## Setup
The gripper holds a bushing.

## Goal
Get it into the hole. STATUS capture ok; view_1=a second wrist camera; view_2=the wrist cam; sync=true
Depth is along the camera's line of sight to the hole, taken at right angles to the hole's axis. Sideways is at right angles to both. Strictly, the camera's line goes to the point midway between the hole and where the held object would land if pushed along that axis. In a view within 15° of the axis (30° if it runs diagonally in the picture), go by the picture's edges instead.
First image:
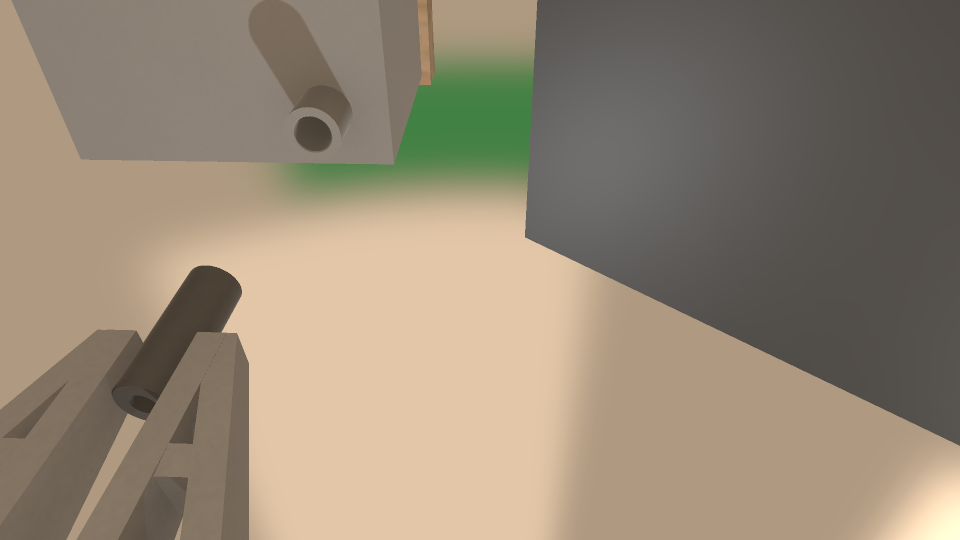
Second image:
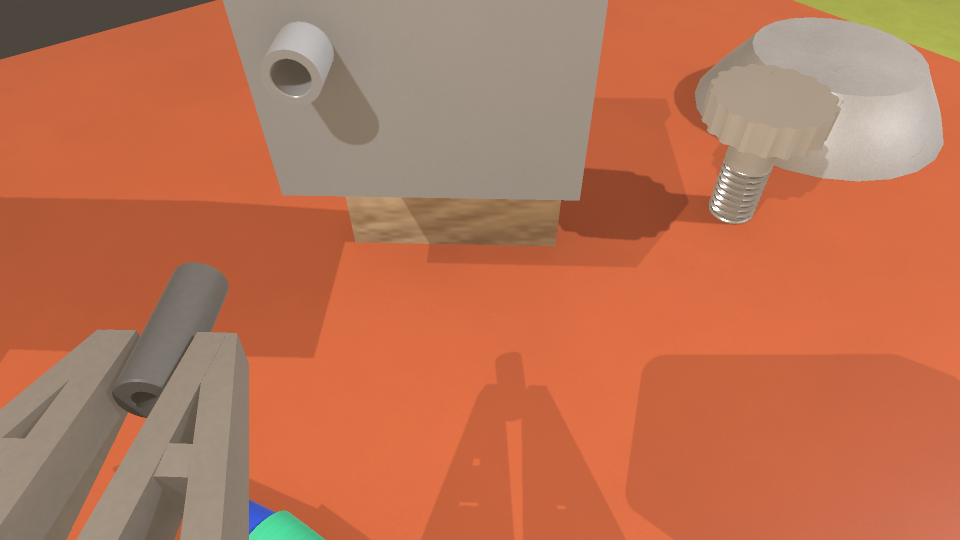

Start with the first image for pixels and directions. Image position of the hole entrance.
(312, 134)

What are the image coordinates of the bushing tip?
(215, 285)

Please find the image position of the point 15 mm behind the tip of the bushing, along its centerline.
(155, 385)

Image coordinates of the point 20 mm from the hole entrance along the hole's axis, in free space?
(279, 190)

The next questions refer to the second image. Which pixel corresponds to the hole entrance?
(291, 78)

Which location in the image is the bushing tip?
(201, 282)

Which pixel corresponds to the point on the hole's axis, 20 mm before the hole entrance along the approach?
(257, 148)

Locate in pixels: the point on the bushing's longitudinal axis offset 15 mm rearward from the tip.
(155, 382)

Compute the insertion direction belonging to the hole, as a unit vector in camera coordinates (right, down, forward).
[0.04, -0.73, 0.69]

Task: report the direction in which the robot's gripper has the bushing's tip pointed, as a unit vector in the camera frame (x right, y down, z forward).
[-0.02, -0.67, 0.75]

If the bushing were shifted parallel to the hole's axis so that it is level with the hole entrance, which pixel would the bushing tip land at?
(293, 86)

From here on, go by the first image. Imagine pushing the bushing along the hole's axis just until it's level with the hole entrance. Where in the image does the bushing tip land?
(310, 126)

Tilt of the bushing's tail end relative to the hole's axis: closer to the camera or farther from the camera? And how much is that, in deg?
Farther, 6°

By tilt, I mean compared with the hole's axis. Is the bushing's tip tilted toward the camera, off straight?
Yes.

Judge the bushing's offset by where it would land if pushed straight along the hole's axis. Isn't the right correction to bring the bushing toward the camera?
No

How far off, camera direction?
1 mm too close to the camera.
